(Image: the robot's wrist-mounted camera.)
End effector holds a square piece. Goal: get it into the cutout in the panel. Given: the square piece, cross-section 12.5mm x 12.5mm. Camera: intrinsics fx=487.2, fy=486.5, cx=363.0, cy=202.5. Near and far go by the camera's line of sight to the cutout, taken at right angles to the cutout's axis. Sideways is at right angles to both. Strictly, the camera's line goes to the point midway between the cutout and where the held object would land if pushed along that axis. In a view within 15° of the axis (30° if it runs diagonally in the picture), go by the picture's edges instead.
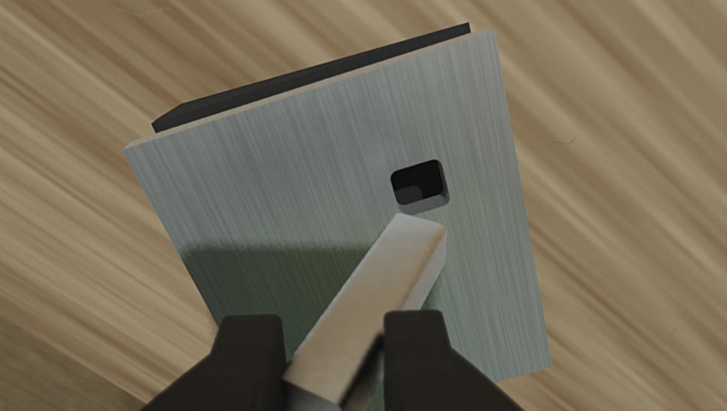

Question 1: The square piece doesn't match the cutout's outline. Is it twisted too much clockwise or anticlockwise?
clockwise

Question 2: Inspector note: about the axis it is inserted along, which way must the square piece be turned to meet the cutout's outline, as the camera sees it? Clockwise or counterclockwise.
counterclockwise

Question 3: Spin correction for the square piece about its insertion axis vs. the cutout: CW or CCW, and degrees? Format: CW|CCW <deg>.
CCW 15.4

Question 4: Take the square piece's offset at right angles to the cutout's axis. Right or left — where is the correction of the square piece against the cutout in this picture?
Right

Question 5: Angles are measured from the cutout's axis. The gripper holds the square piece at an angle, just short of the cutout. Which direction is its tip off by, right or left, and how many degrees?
Right, 34.6 degrees

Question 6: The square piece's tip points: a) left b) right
b

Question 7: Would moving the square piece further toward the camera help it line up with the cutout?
Yes

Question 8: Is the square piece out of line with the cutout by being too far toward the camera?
No

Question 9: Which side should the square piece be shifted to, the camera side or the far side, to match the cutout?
The camera side, 4.3 mm.
